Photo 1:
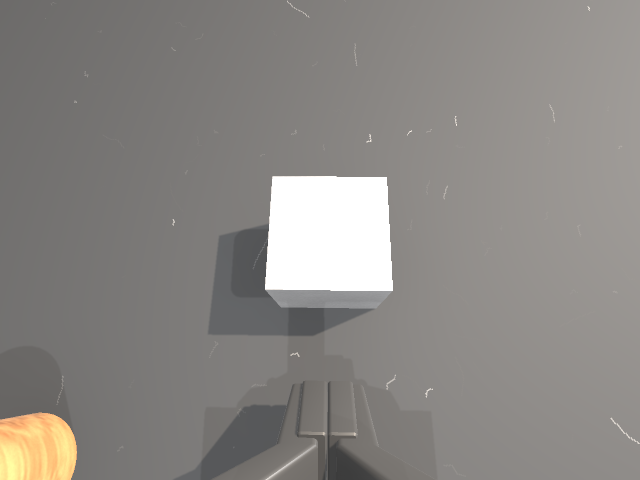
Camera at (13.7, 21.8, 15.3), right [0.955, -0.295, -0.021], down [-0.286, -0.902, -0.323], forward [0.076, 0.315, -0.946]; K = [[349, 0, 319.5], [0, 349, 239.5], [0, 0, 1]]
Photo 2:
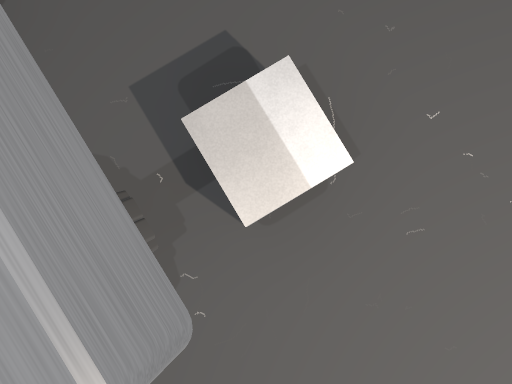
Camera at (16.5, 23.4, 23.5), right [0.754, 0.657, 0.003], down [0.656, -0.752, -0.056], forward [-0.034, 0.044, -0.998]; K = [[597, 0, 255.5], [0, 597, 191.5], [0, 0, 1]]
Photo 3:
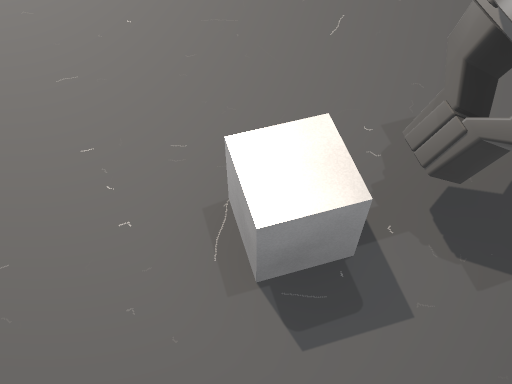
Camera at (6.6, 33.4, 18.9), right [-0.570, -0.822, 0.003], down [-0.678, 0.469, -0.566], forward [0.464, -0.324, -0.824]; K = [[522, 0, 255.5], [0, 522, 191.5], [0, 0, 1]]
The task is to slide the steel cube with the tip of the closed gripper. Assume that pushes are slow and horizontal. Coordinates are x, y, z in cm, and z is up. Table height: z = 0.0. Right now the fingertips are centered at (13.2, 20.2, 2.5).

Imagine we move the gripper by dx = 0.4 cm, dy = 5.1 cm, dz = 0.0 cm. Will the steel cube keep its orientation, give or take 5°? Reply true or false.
false
